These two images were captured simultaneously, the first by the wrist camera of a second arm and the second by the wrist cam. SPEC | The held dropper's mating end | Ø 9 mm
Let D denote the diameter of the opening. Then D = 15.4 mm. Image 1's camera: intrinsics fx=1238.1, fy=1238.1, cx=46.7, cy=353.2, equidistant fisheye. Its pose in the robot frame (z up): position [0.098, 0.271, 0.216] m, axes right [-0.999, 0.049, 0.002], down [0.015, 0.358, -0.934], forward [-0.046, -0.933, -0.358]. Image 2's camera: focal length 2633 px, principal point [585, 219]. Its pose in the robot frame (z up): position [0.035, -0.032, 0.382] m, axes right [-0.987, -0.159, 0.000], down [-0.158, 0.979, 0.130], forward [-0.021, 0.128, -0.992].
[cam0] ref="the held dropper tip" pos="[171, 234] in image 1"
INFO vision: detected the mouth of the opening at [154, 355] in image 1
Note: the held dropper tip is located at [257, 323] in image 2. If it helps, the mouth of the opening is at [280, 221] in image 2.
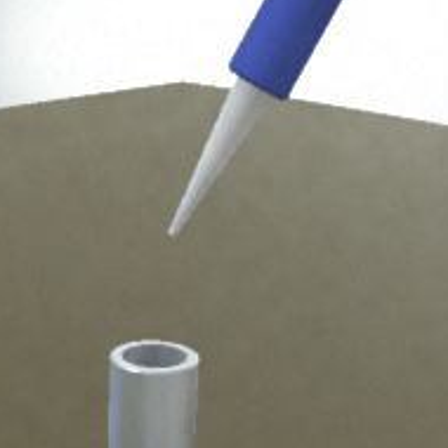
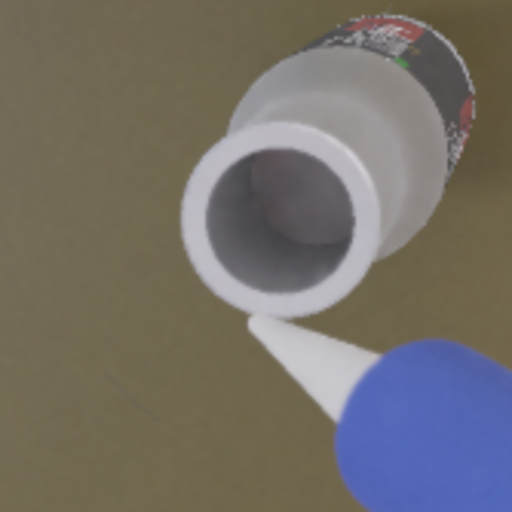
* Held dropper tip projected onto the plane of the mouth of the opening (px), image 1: [167, 363]
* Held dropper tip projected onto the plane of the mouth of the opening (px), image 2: [293, 273]

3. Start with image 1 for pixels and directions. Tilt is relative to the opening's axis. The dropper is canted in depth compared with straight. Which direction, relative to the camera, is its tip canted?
Toward the camera

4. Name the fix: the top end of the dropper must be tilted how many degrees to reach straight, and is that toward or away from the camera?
4 degrees toward the camera

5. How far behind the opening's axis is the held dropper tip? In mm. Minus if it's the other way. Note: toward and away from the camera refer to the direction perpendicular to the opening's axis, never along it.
-4.8

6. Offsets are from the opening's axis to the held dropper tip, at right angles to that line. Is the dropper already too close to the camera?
Yes

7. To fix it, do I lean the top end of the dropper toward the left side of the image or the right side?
Left side
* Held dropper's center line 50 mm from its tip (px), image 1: [284, 34]
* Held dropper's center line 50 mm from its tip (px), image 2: [487, 472]
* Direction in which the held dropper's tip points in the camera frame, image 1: [-0.46, 0.84, 0.30]
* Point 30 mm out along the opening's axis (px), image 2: [242, 263]
